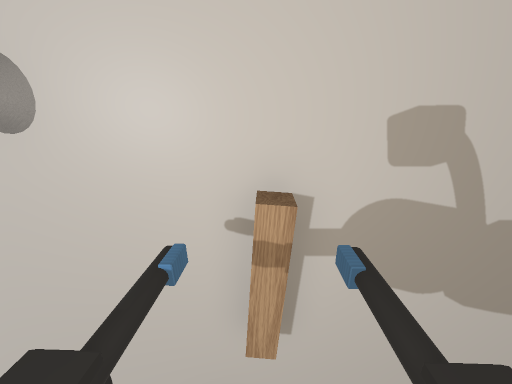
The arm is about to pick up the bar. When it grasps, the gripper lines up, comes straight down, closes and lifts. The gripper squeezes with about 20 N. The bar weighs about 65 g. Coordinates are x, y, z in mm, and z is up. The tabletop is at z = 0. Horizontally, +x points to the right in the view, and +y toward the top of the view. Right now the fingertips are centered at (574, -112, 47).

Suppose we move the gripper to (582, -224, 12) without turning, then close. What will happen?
It's held firmly, and lifts cleanly.
